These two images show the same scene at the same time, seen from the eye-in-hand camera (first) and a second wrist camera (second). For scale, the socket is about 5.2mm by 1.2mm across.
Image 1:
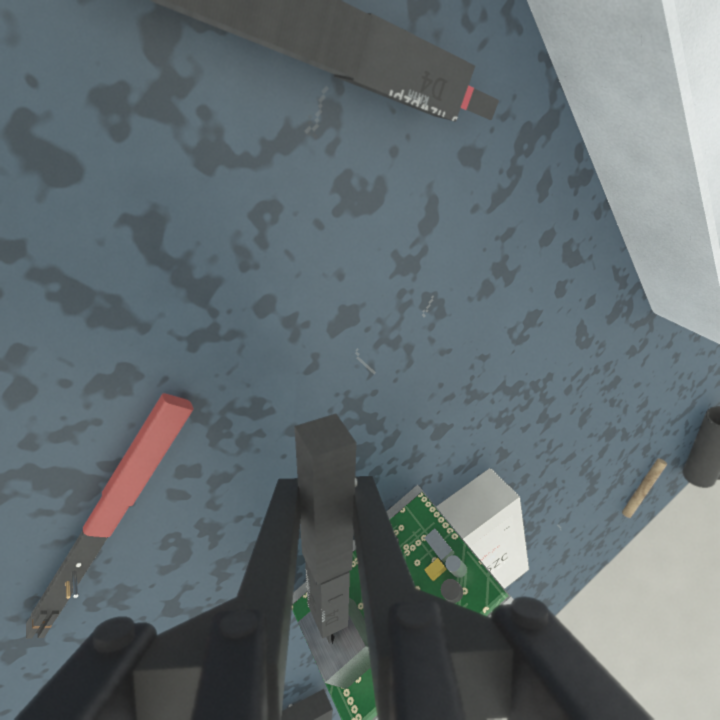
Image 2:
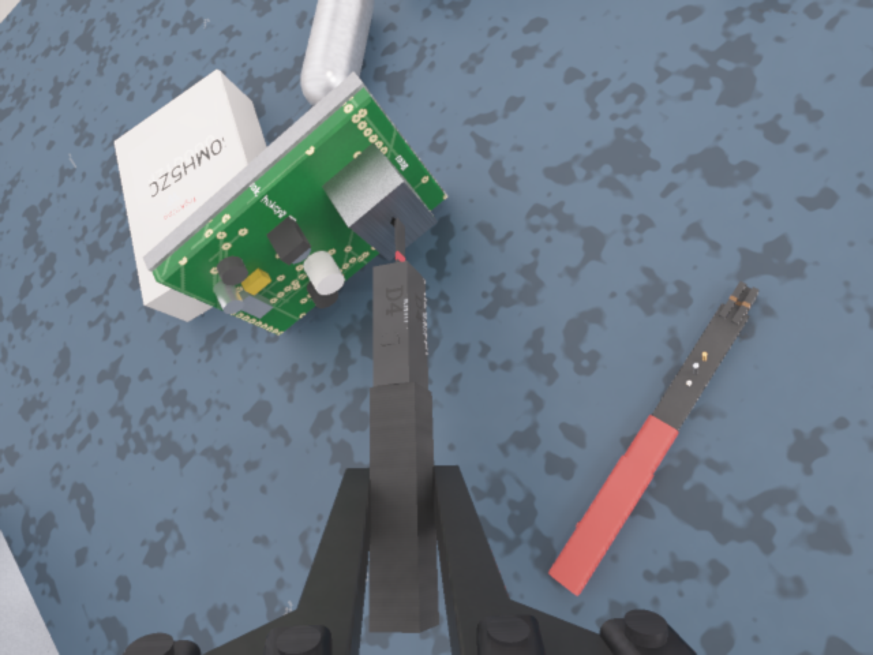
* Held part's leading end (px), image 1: [327, 637]
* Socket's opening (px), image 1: [330, 633]
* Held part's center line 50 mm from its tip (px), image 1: [326, 533]
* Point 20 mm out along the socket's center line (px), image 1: [295, 618]
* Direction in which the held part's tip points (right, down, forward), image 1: [-0.03, 0.82, 0.57]
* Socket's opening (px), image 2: [396, 224]
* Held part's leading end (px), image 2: [399, 222]
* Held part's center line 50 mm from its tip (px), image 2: [402, 444]
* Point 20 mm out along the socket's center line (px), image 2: [440, 286]
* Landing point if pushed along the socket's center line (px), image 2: [397, 220]
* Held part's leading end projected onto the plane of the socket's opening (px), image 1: [328, 638]
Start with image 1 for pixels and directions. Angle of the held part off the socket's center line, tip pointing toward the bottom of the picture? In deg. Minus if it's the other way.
24
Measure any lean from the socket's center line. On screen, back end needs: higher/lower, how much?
Lower, 24°
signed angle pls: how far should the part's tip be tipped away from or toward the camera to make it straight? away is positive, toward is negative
-20°
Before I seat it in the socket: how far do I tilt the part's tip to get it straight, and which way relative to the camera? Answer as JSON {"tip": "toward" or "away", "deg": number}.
{"tip": "toward", "deg": 20}
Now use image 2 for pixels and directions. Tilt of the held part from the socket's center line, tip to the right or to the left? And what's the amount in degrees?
Right, 31°
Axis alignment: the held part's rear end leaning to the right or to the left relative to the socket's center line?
Left
